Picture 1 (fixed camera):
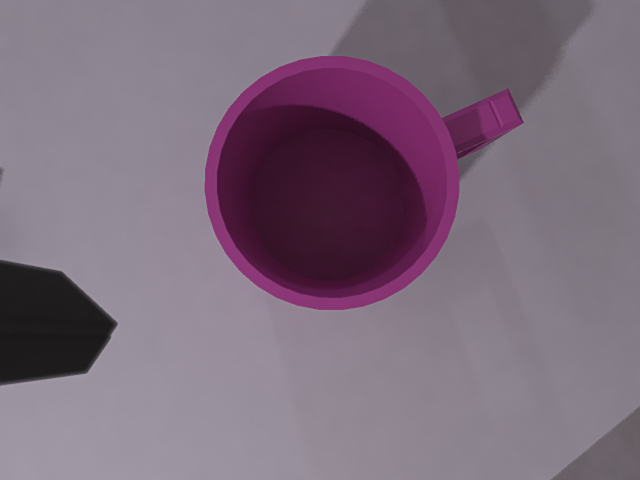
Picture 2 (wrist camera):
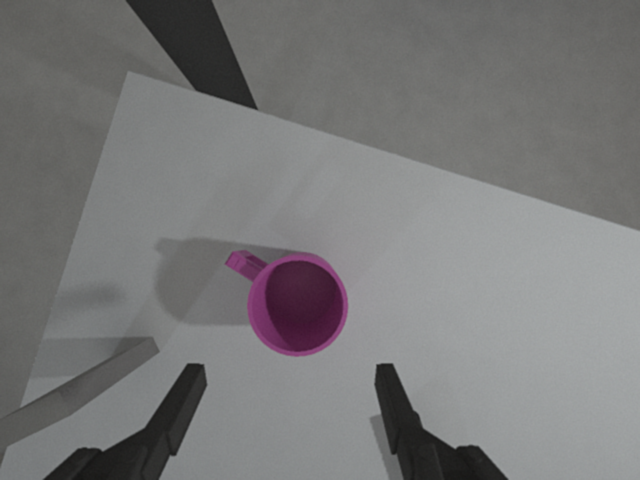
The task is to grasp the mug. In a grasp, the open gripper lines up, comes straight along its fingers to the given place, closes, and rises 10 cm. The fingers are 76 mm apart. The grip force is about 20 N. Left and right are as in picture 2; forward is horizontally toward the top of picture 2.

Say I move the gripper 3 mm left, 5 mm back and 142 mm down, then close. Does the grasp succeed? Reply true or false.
true

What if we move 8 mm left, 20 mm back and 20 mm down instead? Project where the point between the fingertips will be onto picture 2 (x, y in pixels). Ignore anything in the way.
(278, 394)

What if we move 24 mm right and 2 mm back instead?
(343, 378)

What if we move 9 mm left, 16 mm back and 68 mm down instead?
(286, 351)

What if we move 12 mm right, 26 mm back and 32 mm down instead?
(316, 392)
